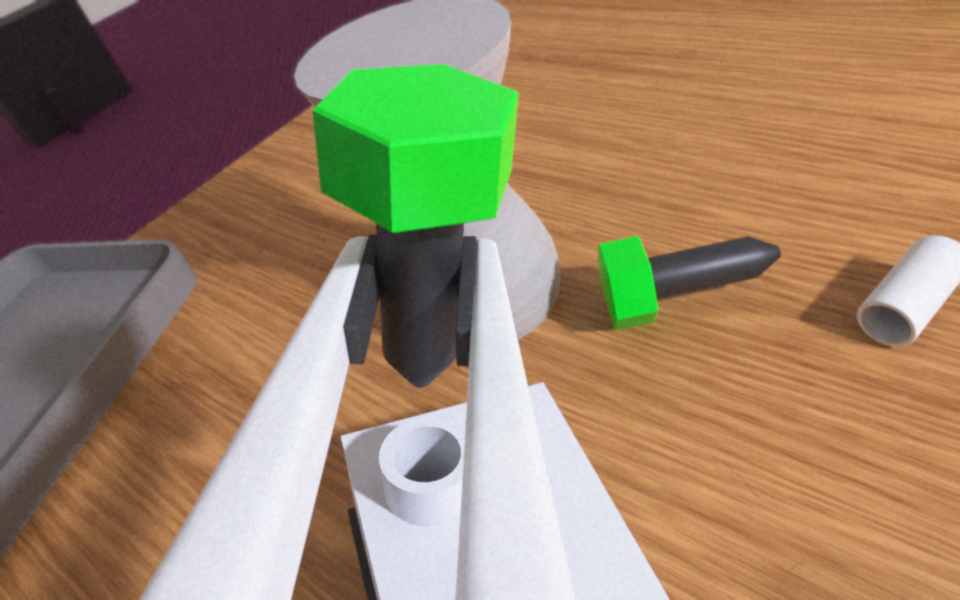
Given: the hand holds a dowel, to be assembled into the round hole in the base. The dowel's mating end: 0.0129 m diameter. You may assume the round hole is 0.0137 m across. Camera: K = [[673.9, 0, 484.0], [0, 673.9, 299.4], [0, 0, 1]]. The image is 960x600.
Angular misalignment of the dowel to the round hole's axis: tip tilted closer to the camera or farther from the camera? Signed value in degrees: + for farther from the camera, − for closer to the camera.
-0.4

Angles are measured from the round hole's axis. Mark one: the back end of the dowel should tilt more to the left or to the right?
left

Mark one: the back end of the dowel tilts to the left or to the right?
right

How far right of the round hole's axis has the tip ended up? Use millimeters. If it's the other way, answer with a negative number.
0.0

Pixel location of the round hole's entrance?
(426, 453)

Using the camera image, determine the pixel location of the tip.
(420, 380)

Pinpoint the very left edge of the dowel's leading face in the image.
(409, 380)

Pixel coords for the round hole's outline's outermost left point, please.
(391, 457)

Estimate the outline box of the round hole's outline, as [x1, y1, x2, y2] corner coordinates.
[391, 426, 461, 482]

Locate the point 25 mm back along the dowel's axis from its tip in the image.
(420, 265)

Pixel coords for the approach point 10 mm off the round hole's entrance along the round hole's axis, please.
(423, 419)

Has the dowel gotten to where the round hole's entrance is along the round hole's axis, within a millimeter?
No

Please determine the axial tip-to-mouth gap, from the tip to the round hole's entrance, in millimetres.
20.6

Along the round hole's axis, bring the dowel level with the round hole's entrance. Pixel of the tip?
(426, 453)

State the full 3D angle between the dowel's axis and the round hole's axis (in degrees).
3.3
